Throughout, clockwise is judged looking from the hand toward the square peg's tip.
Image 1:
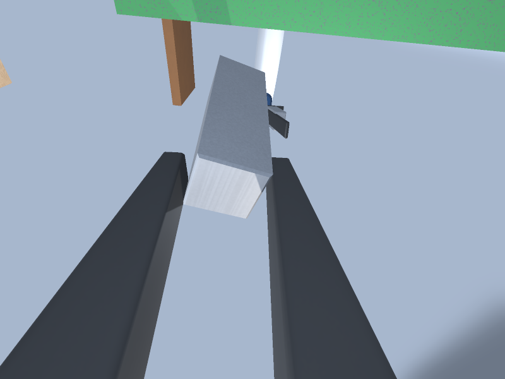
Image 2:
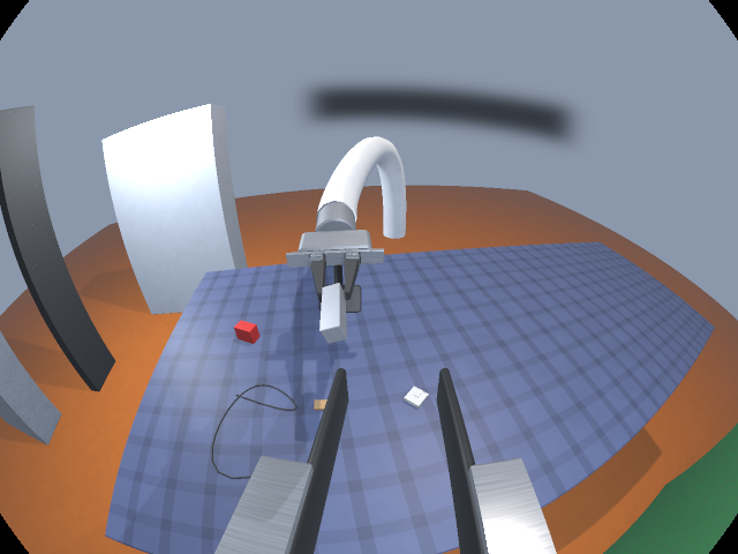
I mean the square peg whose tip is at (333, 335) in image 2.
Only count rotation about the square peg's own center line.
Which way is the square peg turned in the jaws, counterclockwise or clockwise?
clockwise

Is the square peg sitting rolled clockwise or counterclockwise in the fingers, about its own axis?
clockwise
